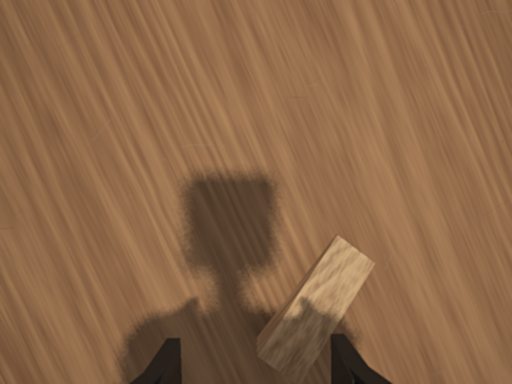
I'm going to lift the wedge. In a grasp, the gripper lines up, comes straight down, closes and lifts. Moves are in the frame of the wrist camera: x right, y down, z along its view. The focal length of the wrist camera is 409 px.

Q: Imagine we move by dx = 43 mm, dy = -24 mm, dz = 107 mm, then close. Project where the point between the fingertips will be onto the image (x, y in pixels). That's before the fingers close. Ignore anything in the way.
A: (326, 250)

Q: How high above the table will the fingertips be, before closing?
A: 7 mm

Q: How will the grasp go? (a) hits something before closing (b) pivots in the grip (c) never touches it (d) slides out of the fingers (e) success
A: d
